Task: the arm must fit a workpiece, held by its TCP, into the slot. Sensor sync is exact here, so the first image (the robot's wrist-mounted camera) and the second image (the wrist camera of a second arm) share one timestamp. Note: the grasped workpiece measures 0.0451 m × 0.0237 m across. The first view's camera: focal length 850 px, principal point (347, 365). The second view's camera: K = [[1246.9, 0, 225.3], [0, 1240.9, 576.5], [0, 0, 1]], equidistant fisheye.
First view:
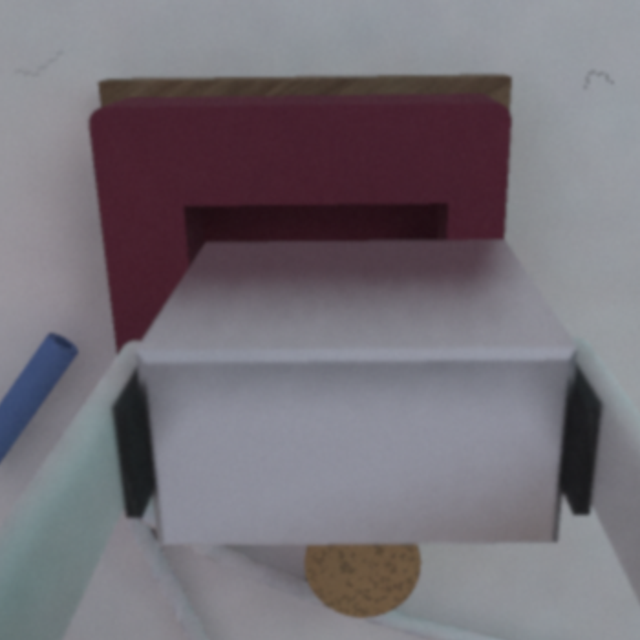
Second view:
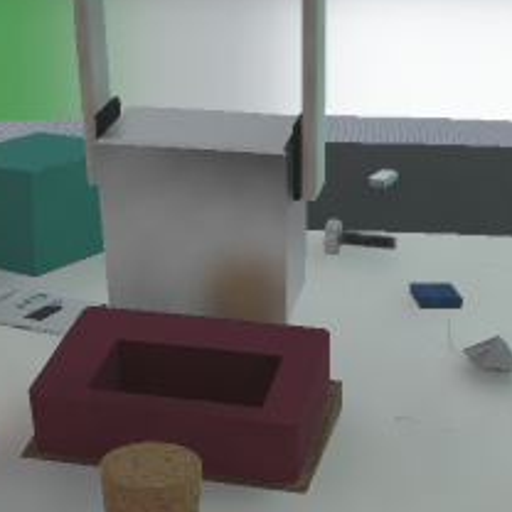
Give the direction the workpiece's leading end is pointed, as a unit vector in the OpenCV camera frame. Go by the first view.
[0.01, -0.38, 0.92]
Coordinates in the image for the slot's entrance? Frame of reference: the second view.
(186, 371)
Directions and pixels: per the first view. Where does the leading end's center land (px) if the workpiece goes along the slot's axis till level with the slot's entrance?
(355, 271)
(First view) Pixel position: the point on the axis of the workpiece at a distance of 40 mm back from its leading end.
(356, 427)
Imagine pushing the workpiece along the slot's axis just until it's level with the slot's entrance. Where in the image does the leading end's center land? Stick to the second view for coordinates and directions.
(211, 373)
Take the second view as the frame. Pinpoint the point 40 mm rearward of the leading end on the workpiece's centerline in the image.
(203, 151)
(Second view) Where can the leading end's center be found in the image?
(208, 296)
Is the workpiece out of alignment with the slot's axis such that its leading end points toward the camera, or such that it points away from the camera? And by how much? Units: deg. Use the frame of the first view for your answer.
0°
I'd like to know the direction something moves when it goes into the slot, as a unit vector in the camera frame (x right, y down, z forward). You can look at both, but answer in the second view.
[0.03, 0.74, 0.67]
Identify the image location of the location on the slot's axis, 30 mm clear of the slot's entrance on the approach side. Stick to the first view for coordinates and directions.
(309, 330)
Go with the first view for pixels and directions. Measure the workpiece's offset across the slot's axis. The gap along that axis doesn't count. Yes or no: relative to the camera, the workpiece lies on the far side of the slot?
No
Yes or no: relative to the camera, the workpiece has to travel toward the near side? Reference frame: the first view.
No
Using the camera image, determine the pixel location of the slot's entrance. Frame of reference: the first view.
(317, 274)
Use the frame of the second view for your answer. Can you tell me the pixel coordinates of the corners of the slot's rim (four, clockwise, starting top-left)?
(116, 338), (283, 356), (262, 408), (86, 388)
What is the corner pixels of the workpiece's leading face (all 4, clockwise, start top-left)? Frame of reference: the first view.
(213, 247), (497, 244), (489, 375), (223, 377)
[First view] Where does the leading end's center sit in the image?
(355, 313)
